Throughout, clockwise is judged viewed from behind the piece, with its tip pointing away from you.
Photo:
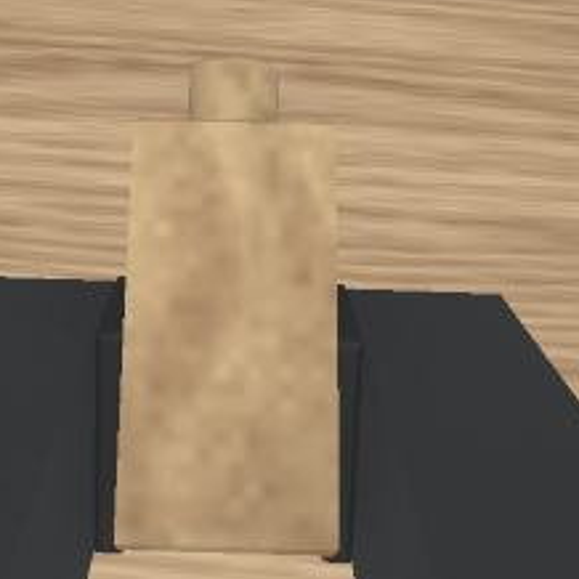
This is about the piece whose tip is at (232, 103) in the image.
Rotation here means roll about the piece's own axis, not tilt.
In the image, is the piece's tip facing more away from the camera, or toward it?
Away
